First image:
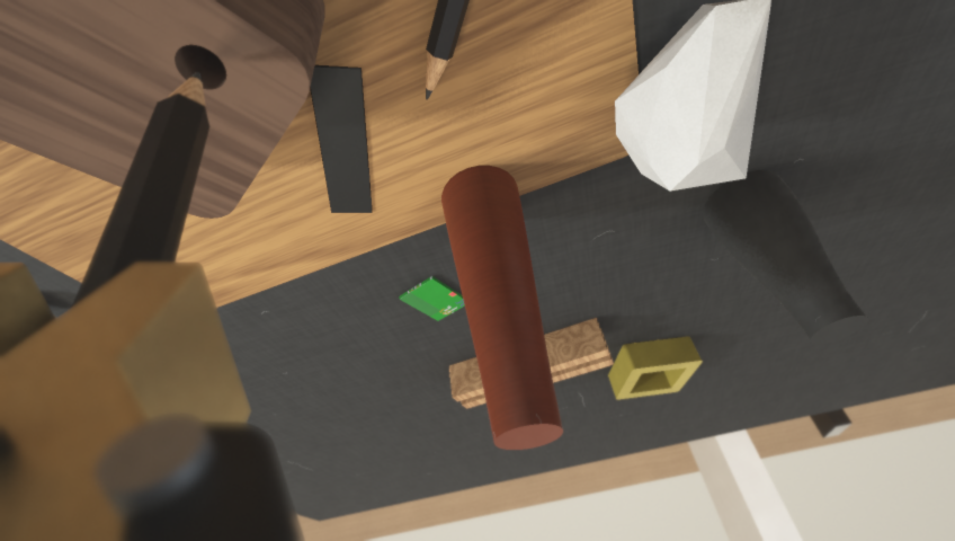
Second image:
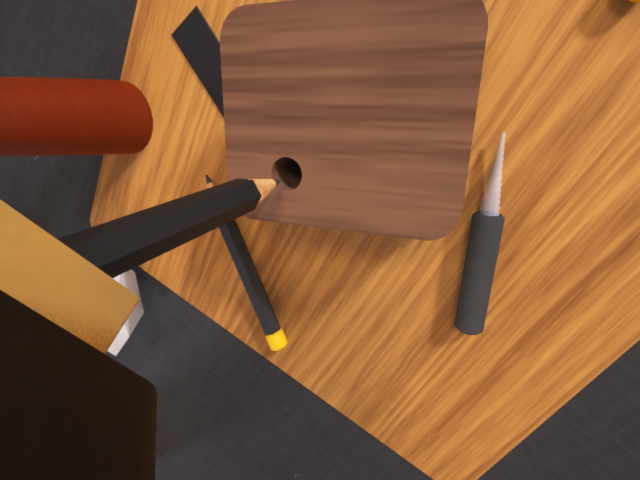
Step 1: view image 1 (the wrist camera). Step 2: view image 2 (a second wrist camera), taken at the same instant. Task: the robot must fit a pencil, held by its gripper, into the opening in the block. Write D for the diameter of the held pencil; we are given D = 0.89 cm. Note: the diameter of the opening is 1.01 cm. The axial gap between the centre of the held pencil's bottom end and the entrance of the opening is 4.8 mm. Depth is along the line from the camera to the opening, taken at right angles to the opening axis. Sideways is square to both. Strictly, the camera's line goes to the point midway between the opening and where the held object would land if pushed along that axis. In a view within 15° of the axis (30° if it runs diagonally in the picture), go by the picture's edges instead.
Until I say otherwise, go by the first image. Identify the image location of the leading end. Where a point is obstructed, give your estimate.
(198, 74)

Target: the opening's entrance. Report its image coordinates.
(201, 68)

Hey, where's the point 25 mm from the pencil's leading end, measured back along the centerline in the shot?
(175, 141)

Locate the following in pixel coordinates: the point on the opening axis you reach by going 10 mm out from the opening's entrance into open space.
(188, 91)

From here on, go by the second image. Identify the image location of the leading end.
(279, 180)

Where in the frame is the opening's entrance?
(286, 174)

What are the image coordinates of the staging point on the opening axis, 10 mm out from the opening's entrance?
(271, 178)

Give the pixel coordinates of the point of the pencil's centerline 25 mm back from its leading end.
(225, 202)

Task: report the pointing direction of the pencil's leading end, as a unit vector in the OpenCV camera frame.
[0.41, -0.34, 0.85]

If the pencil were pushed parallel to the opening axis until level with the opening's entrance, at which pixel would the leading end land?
(286, 178)

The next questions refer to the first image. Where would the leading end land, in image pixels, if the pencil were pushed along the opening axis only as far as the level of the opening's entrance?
(203, 63)

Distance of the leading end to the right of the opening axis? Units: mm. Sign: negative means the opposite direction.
0.0

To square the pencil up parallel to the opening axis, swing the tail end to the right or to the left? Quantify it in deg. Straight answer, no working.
4° left

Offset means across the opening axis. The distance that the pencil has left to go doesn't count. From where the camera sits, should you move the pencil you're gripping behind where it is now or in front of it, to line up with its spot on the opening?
Behind

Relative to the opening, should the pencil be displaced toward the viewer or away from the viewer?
Away from the viewer

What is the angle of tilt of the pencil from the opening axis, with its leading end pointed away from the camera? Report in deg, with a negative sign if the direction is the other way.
+4

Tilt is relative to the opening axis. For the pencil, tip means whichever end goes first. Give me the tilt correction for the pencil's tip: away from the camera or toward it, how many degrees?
Toward the camera, 4°

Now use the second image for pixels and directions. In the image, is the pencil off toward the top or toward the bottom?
Bottom
